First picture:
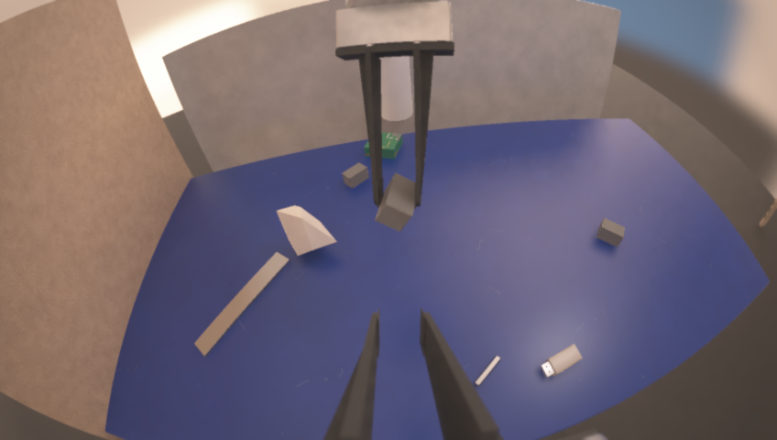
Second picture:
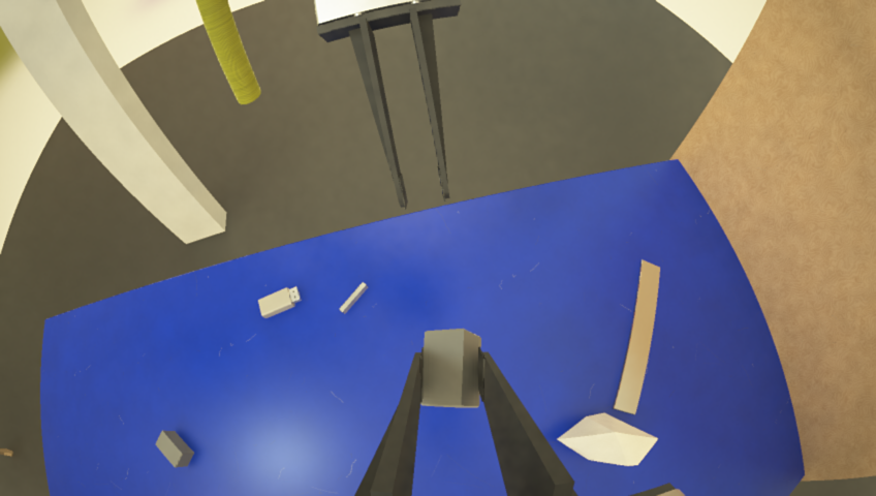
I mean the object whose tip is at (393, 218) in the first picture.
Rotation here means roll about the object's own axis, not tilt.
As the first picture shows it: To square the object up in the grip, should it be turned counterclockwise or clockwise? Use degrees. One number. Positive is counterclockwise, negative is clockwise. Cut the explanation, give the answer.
29

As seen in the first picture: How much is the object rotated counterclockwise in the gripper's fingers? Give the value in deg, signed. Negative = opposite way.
-29
